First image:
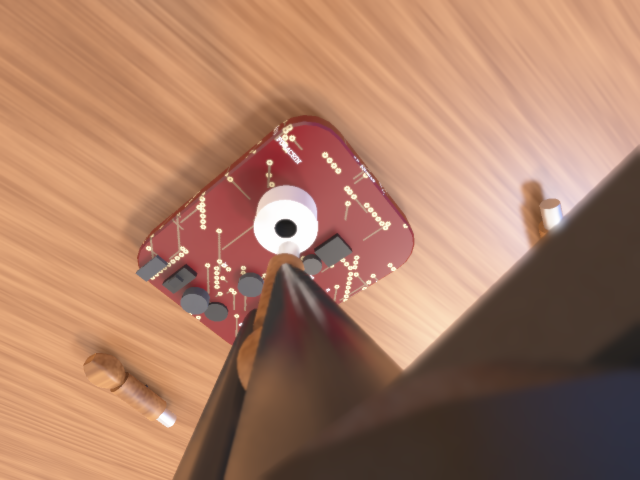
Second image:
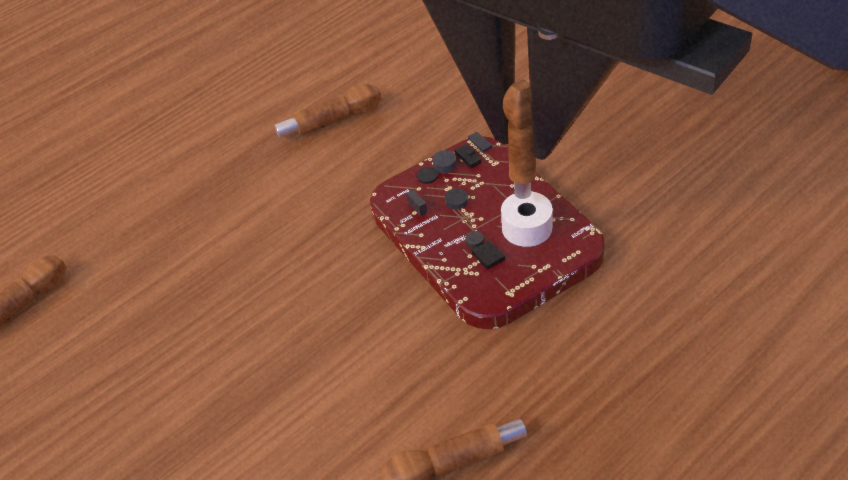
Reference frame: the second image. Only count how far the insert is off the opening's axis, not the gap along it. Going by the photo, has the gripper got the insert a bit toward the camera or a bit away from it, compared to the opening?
A bit toward the camera, 1 mm.
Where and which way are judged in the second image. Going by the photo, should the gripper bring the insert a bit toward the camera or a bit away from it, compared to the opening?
A bit away from the camera, 1 mm.
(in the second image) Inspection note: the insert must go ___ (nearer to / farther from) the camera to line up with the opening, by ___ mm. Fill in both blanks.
Farther from, 1 mm
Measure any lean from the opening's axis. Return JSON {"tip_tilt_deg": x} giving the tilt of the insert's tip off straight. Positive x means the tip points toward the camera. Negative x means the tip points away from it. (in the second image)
{"tip_tilt_deg": 3}
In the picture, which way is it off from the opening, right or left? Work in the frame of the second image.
left
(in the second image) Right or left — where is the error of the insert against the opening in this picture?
Left
